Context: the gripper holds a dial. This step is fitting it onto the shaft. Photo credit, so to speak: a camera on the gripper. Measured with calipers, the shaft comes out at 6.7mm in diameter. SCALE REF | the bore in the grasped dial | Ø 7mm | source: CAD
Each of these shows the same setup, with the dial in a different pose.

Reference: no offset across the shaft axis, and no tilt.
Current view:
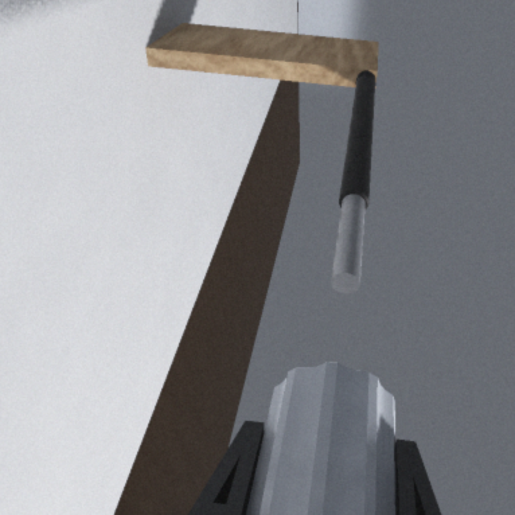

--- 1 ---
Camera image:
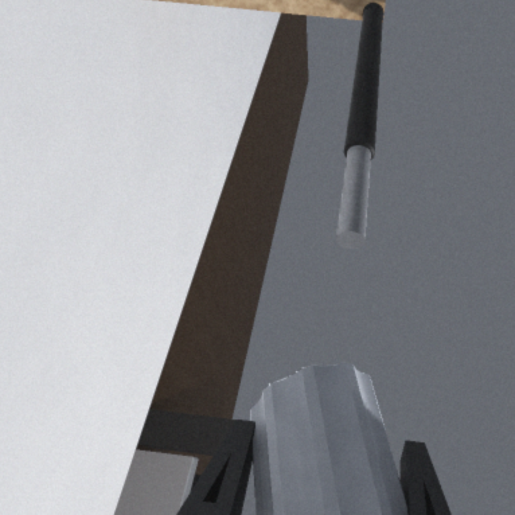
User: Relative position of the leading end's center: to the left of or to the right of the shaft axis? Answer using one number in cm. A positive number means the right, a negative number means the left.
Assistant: -0.39

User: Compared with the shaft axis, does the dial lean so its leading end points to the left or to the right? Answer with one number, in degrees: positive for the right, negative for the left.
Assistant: -19
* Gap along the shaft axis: 3.13 cm

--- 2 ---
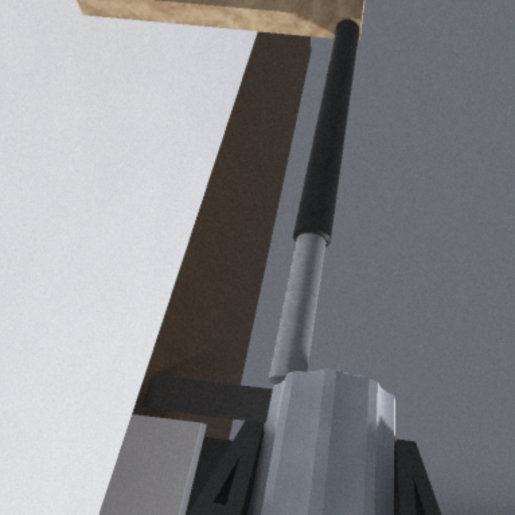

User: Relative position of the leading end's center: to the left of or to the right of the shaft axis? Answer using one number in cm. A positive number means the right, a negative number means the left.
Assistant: 0.86

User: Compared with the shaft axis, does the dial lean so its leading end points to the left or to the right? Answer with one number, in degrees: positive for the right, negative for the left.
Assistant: 0
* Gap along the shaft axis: 0.13 cm

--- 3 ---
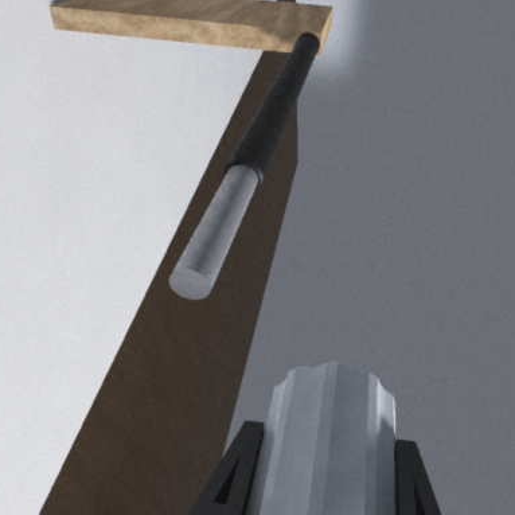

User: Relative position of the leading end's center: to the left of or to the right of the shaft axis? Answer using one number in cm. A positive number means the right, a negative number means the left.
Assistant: 2.80

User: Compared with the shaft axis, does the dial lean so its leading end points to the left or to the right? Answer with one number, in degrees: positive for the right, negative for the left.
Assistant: 0
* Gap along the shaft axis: 0.15 cm

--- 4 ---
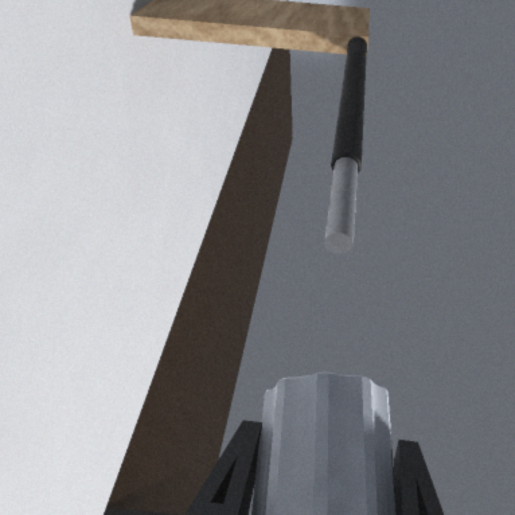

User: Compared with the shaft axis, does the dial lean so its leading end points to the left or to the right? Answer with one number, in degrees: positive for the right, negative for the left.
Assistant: -5
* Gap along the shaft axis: 2.98 cm

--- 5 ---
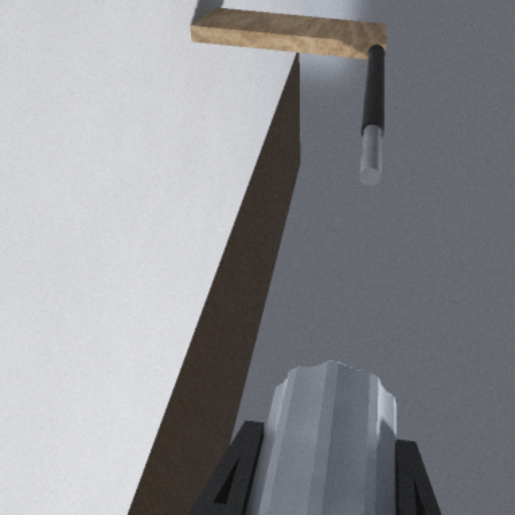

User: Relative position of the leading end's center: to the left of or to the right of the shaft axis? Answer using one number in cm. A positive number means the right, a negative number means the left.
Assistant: -0.42

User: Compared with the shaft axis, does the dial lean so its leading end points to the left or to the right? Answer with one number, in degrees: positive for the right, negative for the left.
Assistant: 1
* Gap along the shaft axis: 6.79 cm

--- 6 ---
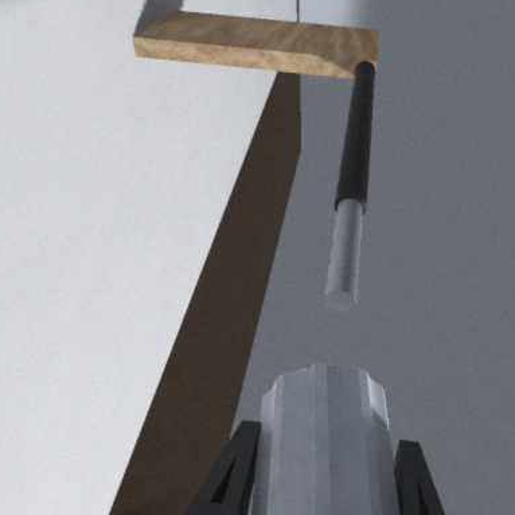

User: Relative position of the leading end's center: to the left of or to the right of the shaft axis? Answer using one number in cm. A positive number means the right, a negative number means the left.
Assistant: -0.10

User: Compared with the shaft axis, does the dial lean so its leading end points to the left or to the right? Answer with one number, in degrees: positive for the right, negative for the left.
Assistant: -9
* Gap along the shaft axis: 1.75 cm

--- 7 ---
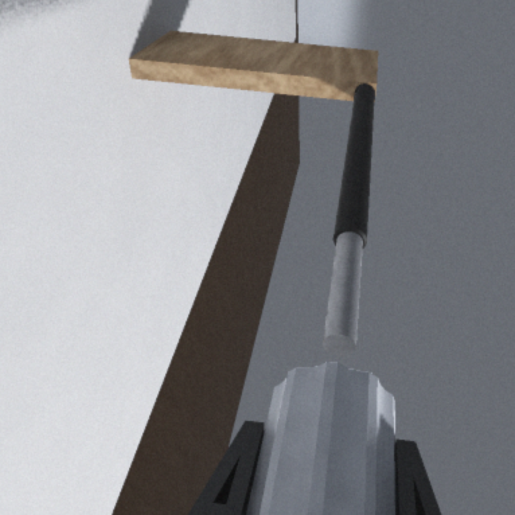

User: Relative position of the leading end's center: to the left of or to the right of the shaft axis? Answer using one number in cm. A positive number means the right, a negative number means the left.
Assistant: 0.00

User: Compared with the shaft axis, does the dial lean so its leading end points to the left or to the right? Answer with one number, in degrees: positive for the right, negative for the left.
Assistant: 0
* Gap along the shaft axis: 1.01 cm
